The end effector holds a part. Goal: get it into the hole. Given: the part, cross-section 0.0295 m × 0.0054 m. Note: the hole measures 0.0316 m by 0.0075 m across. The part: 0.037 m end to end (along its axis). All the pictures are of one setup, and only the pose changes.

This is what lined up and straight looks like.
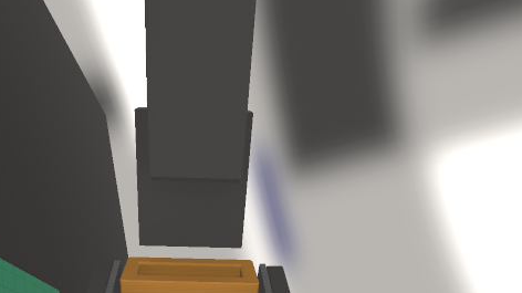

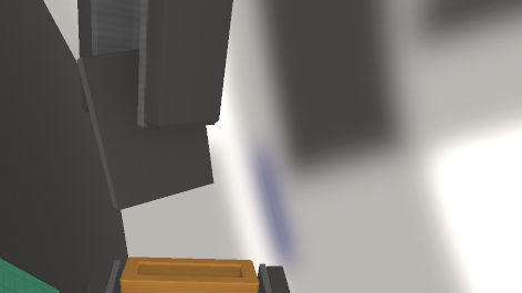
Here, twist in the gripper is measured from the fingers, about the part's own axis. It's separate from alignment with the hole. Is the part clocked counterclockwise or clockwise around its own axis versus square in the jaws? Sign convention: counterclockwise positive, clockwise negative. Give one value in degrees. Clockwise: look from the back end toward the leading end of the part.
-22.5
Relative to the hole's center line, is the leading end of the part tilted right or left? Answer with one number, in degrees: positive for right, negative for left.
10.2
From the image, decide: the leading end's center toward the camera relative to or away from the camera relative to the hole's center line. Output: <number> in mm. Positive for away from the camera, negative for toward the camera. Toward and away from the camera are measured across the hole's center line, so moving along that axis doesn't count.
3
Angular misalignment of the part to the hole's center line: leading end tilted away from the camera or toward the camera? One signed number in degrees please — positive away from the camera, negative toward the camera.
-0.6

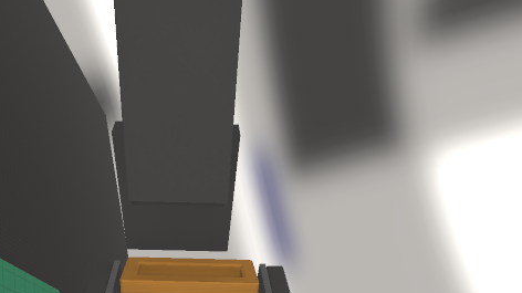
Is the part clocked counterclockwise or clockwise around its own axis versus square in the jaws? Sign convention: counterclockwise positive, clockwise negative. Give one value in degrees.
0.0
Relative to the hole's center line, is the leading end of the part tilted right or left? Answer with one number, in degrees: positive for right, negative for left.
0.5
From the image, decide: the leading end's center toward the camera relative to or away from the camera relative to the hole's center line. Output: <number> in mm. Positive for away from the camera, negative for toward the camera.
2
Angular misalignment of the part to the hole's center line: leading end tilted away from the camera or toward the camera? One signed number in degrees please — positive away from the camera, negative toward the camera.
18.7

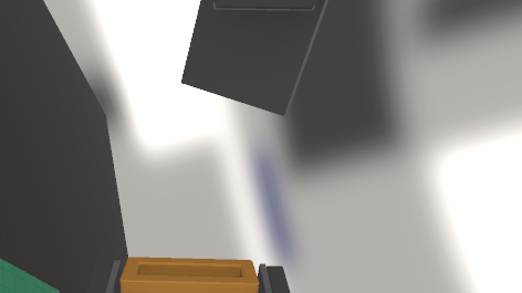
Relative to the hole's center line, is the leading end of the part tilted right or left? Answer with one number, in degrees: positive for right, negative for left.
-14.0
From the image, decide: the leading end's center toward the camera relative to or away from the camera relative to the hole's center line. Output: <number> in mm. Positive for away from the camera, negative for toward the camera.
8

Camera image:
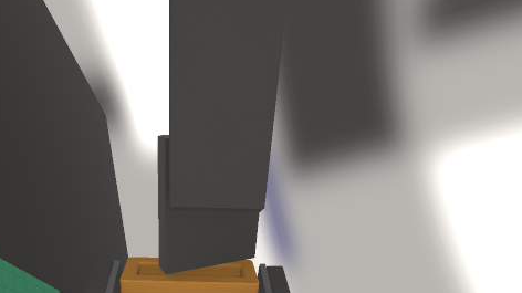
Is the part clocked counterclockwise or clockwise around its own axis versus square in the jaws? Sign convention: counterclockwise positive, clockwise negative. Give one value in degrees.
24.9
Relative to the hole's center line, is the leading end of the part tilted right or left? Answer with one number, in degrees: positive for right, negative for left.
0.0
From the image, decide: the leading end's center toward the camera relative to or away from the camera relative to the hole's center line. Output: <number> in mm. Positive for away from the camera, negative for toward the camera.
0
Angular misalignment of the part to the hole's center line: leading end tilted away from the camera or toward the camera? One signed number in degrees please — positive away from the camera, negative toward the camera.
0.0

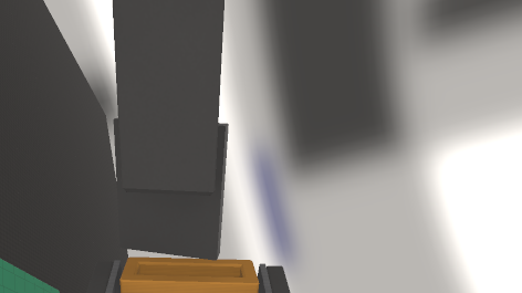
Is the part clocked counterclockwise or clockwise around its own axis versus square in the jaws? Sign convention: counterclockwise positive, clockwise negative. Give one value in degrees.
-9.1
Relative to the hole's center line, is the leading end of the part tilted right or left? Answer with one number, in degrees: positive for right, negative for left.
-0.4
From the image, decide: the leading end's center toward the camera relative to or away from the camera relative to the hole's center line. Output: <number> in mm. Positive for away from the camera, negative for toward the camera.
1
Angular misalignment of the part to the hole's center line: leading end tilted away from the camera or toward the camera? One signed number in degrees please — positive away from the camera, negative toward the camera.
0.5

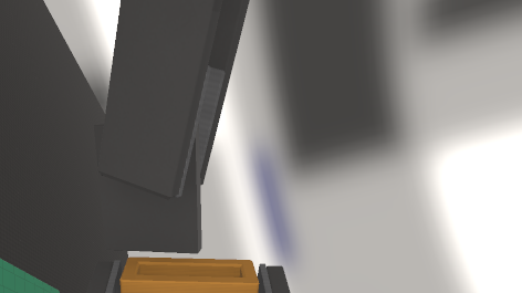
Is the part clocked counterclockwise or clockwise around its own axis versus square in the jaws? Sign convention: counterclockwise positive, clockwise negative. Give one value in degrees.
10.0
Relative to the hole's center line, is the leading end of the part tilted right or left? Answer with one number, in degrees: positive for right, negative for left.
2.7
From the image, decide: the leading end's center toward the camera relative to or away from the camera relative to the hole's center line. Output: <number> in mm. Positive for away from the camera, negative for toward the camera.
5
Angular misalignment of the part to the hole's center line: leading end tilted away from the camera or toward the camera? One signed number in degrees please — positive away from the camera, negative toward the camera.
-7.6

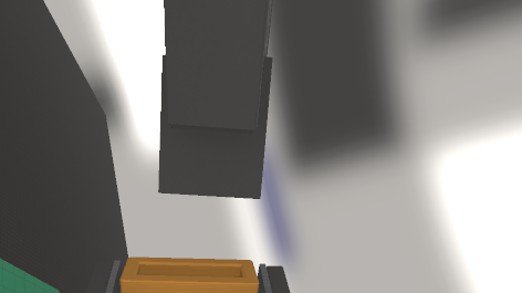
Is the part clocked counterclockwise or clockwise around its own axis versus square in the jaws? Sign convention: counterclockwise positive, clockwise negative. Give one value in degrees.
4.8
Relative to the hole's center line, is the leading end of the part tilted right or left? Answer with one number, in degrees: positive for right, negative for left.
-1.0
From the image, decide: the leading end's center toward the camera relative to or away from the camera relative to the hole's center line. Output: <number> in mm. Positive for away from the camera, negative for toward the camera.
6
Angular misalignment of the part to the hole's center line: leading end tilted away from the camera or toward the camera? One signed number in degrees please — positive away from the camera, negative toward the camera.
-11.8
